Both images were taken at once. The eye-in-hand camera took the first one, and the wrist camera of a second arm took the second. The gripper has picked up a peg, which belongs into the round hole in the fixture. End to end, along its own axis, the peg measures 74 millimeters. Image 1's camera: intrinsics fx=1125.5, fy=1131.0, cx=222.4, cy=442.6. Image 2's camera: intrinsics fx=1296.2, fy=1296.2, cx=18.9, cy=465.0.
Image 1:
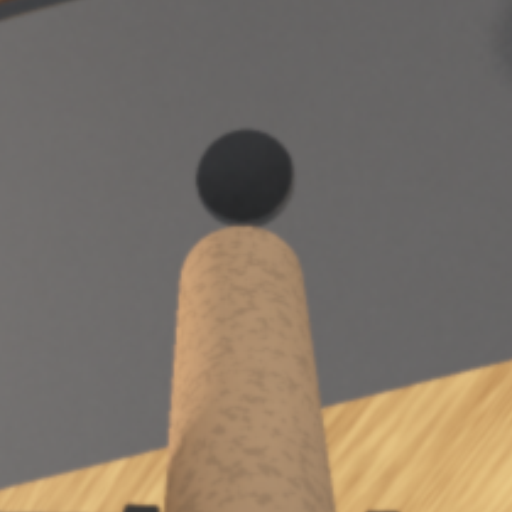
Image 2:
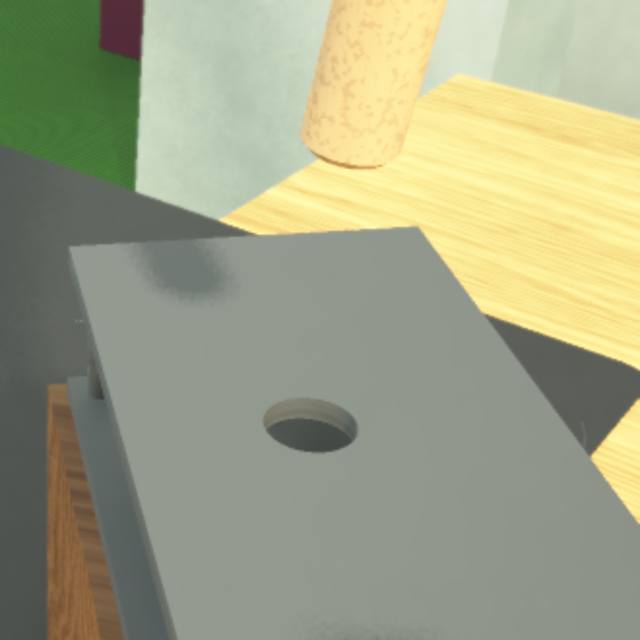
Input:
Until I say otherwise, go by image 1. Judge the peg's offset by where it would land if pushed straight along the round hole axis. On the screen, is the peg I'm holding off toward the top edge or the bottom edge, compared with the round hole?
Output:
top

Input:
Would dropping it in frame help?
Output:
Yes

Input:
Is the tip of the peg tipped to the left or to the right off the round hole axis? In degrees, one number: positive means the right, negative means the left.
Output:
3

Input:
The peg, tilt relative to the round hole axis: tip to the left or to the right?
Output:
right

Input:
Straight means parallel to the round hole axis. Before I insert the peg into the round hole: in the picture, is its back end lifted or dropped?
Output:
Dropped

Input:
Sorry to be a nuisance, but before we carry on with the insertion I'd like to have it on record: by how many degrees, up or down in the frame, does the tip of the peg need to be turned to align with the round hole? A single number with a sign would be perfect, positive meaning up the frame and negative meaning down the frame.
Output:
-6°

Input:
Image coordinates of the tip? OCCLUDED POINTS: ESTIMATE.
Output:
[241, 279]

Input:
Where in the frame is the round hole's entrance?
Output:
[245, 180]

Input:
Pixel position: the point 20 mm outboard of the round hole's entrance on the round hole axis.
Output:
[257, 222]

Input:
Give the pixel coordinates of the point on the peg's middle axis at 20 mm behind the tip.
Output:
[244, 379]

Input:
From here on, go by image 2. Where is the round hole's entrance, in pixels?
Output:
[310, 424]

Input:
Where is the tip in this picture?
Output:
[347, 150]

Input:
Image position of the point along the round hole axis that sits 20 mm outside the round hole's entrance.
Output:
[329, 302]

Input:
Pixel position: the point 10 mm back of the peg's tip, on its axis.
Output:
[369, 71]

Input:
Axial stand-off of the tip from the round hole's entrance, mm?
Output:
43 mm

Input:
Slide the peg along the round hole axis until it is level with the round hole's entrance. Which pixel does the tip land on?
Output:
[304, 437]

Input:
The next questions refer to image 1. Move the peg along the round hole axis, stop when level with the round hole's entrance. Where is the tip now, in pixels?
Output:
[221, 173]

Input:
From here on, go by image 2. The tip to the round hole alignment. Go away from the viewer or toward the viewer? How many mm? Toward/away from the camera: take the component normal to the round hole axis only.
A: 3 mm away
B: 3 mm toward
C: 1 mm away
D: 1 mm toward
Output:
A
